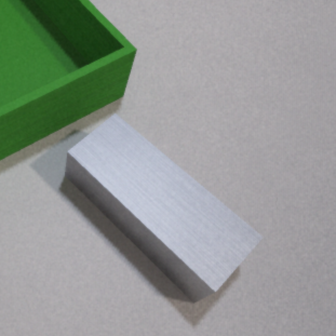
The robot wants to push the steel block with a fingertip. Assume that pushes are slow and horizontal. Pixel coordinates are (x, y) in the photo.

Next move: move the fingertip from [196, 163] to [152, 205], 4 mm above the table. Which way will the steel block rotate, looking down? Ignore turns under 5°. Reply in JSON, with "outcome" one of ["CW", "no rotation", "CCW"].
{"outcome": "no rotation"}
